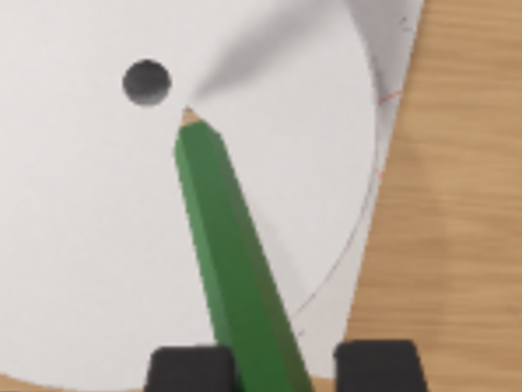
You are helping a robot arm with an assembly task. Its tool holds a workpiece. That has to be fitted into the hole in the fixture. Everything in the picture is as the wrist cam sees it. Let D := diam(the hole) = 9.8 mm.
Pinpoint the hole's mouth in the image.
(146, 83)
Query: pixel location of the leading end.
(187, 108)
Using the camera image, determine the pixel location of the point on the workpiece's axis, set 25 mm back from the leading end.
(200, 153)
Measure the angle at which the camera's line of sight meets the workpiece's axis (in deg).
19
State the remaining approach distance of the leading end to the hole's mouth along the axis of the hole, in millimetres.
2.0 mm
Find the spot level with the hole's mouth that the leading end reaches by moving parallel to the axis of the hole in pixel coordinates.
(187, 105)
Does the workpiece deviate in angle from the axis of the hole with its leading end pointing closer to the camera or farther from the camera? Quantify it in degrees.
1 degree farther
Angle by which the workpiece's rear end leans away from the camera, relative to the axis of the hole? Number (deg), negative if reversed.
-1
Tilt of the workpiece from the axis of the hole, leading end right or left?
left
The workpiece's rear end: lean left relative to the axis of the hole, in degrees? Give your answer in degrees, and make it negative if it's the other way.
-7
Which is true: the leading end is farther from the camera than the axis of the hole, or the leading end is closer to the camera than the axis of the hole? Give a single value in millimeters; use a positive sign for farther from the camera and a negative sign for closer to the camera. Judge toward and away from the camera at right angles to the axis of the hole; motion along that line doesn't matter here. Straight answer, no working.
3.4
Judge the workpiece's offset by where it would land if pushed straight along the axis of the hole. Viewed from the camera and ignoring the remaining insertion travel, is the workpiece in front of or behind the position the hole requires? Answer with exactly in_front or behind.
behind
